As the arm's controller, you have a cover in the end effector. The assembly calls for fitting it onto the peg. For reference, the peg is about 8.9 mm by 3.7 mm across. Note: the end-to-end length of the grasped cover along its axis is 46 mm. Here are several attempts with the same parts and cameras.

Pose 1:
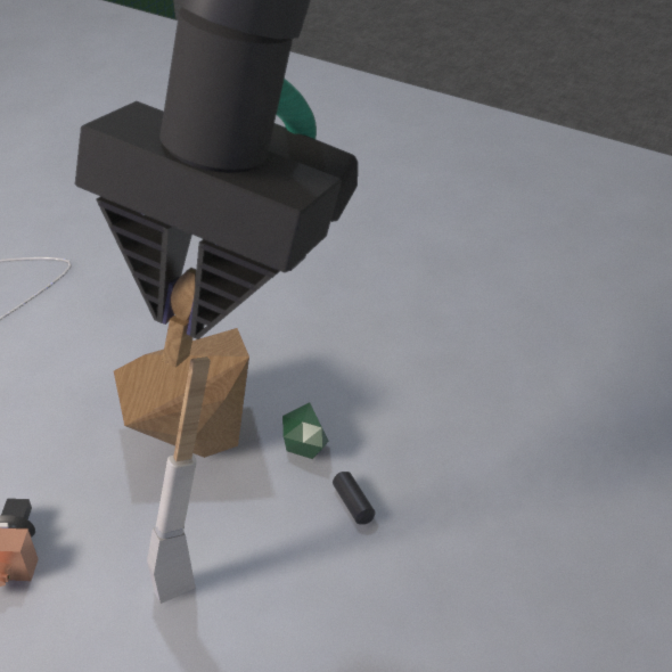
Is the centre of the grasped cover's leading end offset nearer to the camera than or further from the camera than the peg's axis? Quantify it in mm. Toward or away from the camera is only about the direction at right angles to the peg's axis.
Nearer, 6.1 mm
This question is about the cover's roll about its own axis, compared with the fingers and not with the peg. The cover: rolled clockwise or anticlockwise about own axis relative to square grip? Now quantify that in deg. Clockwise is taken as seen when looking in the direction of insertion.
0°
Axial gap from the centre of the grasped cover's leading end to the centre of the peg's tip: 1.8 mm

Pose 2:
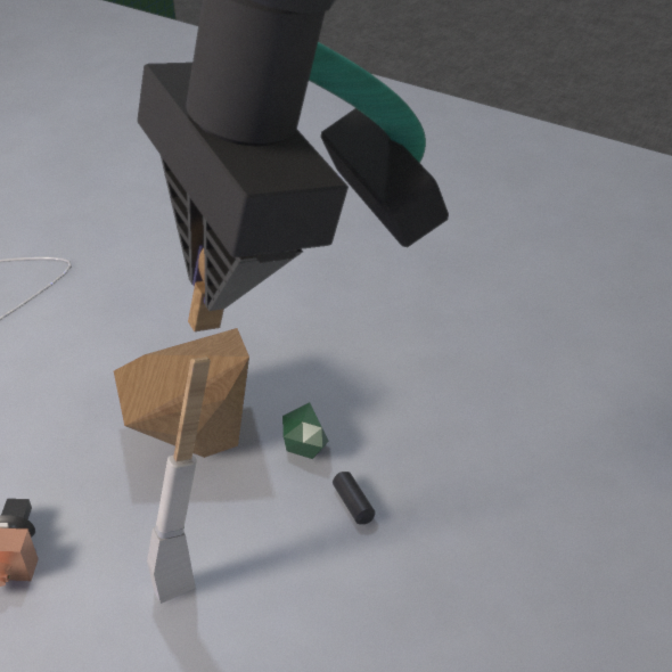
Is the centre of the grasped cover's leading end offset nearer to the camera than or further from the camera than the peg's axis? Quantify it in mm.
Nearer, 3.5 mm
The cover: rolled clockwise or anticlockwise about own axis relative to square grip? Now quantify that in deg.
0°
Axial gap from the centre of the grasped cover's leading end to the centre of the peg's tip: 20.9 mm

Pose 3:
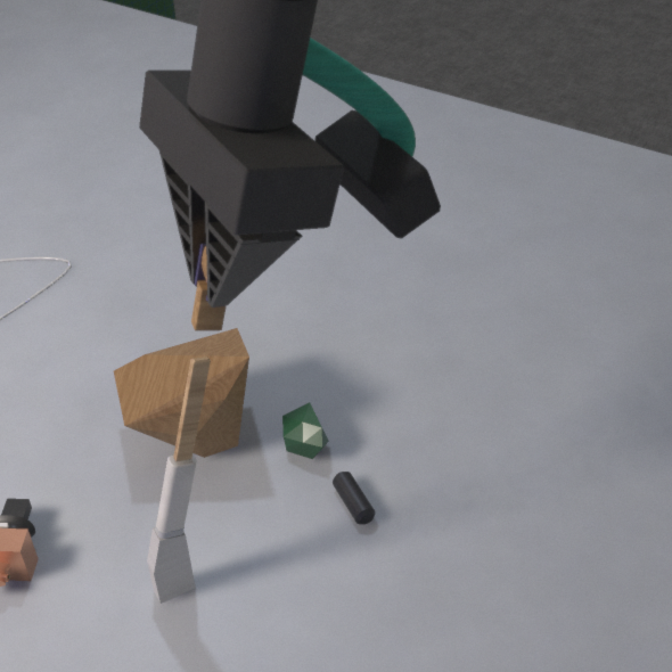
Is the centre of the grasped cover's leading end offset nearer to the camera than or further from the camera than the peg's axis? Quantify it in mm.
Further, 4.9 mm
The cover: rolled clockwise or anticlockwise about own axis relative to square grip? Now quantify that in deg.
Clockwise, 10°
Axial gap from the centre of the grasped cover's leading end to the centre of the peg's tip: 15.0 mm

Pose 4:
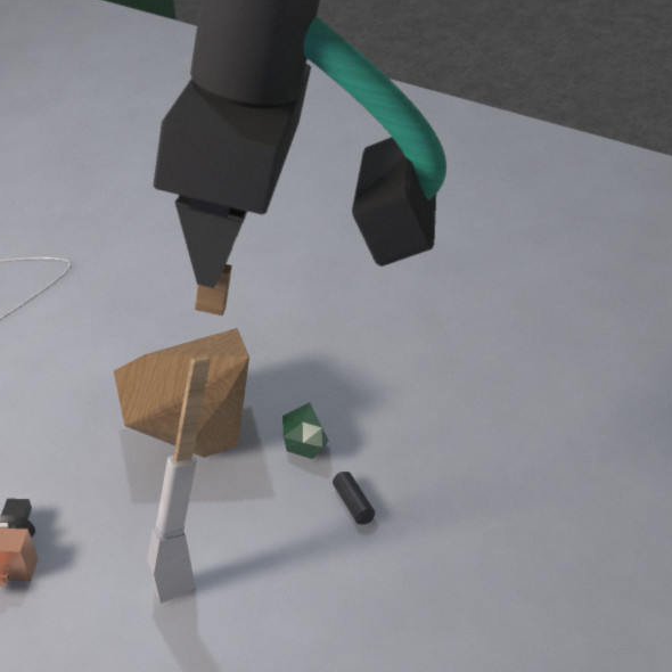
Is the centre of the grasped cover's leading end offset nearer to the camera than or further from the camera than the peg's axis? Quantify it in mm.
0.0 mm
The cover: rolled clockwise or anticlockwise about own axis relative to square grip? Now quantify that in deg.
0°
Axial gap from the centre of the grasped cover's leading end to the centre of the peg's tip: 27.7 mm

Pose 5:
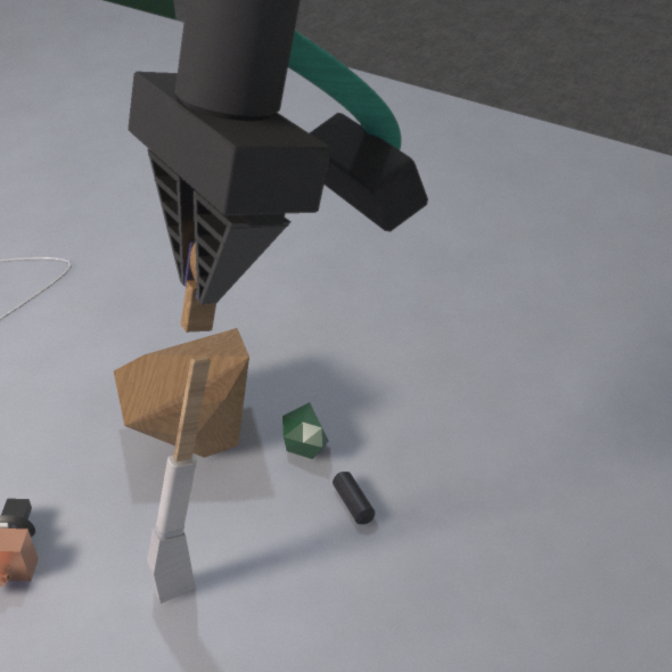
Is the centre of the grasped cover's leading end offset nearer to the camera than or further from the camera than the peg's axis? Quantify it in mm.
Further, 1.4 mm
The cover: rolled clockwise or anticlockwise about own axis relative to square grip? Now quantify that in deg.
Clockwise, 4°
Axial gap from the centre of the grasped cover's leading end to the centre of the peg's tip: 15.4 mm
